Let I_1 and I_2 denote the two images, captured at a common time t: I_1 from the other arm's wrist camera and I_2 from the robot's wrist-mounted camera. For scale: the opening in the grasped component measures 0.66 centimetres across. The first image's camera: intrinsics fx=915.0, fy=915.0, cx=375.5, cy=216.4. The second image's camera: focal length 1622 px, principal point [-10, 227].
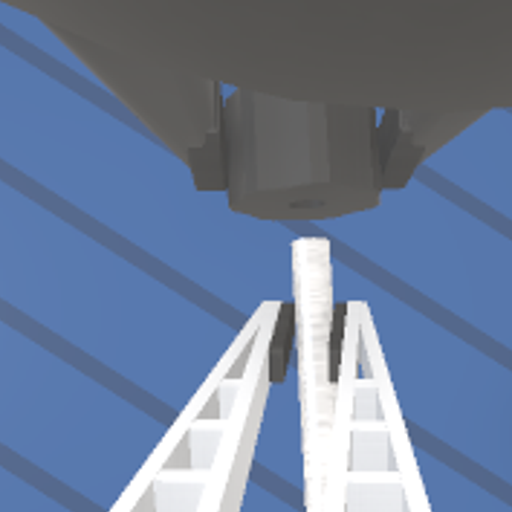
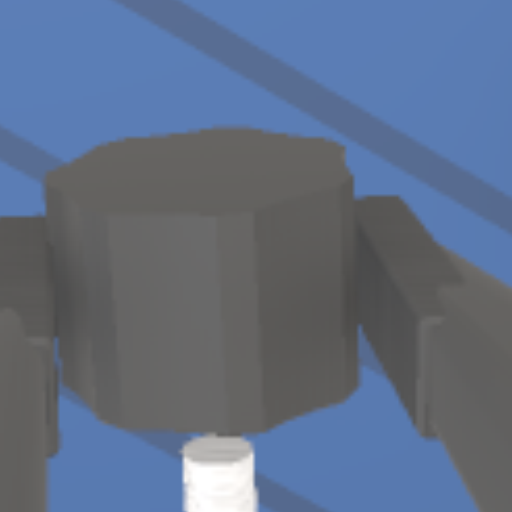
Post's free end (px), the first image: [310, 242]
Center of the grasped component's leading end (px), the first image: [307, 204]
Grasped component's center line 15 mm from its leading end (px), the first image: [302, 120]
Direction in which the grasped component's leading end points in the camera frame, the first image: [0.07, 0.97, -0.21]
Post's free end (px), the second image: [217, 449]
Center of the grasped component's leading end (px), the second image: [211, 374]
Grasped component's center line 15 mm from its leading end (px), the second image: [201, 214]
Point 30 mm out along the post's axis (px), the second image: [196, 124]
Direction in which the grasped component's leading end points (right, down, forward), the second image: [0.10, 0.95, 0.31]
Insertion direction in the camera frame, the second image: [0.10, 0.95, 0.29]
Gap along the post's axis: 6.8 mm
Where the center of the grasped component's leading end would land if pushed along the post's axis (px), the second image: [215, 444]
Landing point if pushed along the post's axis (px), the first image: [309, 243]
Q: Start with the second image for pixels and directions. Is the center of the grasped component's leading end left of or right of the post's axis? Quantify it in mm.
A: Left, 0.1 mm
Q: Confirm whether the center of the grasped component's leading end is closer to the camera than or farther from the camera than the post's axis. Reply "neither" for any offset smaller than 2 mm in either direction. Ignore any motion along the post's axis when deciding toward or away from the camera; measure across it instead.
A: neither
